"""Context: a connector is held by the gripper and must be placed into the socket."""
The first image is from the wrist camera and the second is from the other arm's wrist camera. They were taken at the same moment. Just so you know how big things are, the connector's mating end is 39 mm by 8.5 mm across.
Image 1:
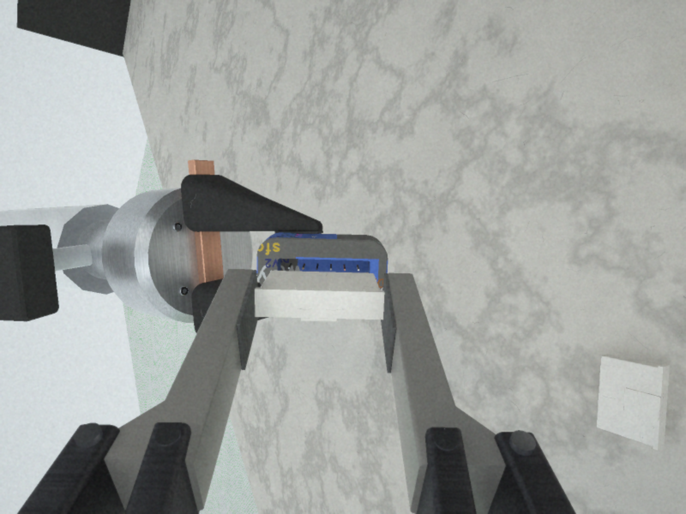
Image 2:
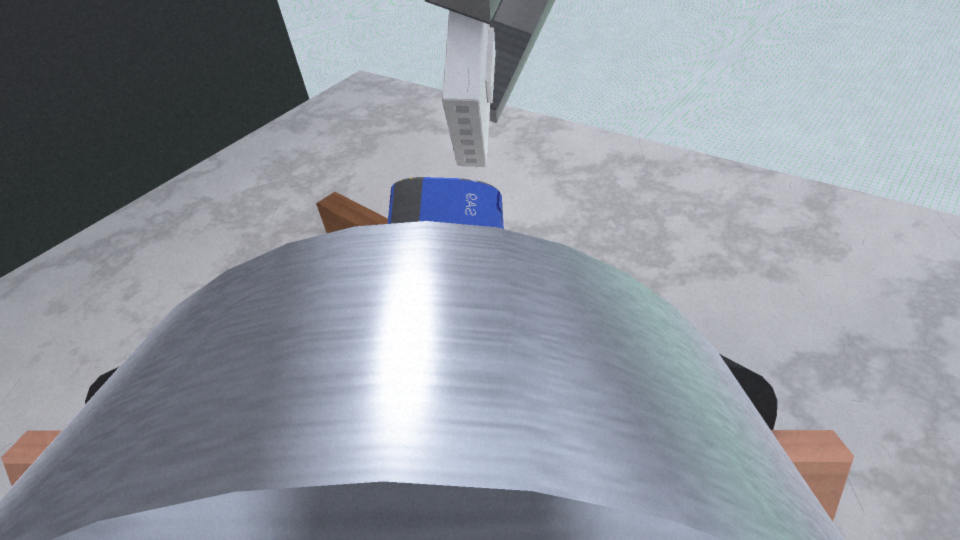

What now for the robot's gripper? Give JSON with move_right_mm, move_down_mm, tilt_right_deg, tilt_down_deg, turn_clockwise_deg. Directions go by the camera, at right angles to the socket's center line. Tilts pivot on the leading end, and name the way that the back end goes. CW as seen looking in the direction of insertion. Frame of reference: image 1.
{"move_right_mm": 0.0, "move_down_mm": 0.0, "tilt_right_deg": 0, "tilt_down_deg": 0, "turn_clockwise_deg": 0}

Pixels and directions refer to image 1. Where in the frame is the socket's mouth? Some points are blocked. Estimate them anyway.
[323, 269]

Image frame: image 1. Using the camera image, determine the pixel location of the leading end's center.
[322, 282]

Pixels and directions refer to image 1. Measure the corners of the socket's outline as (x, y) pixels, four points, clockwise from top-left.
[277, 258], [370, 260], [369, 281], [277, 278]

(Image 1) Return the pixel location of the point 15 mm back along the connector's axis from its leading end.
[320, 293]

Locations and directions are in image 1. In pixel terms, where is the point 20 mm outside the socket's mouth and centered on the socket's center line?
[322, 281]

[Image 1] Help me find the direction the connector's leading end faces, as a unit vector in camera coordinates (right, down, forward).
[-0.02, -0.19, 0.98]

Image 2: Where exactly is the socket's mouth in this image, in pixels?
[460, 220]

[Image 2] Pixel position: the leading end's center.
[466, 137]

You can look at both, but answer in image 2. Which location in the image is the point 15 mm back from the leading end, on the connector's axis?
[470, 84]

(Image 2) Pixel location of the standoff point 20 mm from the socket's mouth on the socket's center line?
[465, 145]

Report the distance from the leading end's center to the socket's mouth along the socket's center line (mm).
22

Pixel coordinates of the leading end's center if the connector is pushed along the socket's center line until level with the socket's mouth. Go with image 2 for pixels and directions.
[460, 220]

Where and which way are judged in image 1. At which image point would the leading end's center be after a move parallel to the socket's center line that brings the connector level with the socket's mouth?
[323, 269]

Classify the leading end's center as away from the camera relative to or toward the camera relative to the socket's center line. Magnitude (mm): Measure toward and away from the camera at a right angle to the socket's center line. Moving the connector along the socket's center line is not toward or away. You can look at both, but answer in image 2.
0 mm
